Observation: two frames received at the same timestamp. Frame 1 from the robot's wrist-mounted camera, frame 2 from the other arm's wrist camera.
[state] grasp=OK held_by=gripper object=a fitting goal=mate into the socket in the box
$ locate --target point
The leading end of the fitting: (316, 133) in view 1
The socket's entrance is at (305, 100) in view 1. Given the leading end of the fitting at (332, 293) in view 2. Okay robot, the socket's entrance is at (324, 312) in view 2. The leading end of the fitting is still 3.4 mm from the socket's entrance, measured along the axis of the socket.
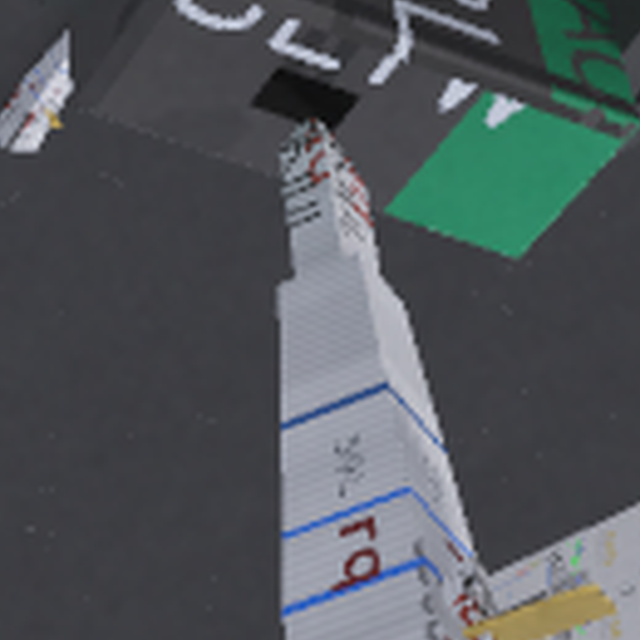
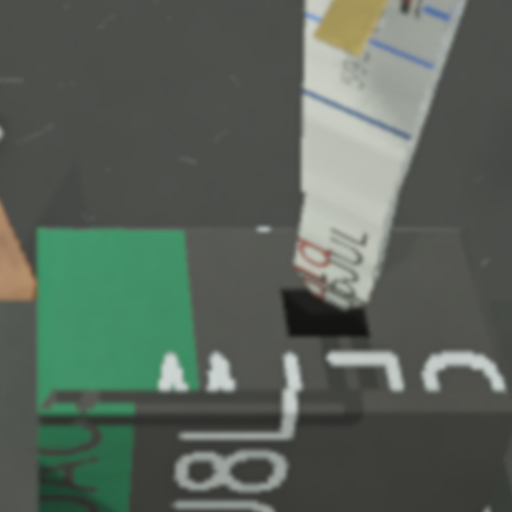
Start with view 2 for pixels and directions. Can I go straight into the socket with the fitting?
No. Turn the fitting 31 degrees anticlockwise, as seen from its rear end. Shift the fitting 0.7 mm away from the viewer. Then slide it straight in.
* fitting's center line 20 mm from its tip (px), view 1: (359, 410)
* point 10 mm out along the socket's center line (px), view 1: (324, 225)
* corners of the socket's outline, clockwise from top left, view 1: (278, 66), (362, 96), (331, 134), (248, 105)
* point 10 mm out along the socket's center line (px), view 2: (341, 224)
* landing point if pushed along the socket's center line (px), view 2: (327, 321)
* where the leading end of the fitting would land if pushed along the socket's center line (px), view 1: (310, 92)
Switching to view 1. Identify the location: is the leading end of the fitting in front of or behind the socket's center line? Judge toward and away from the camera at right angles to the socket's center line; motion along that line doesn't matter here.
in front
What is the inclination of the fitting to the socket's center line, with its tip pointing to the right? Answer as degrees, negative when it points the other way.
0
